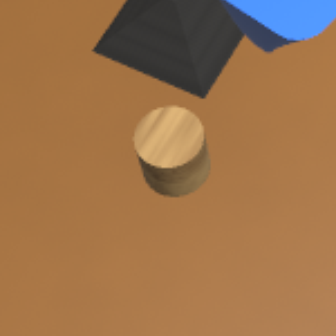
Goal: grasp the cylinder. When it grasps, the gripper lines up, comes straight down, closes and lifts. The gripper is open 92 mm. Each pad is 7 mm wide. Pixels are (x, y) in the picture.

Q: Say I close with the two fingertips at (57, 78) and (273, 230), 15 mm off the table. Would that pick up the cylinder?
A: Yes
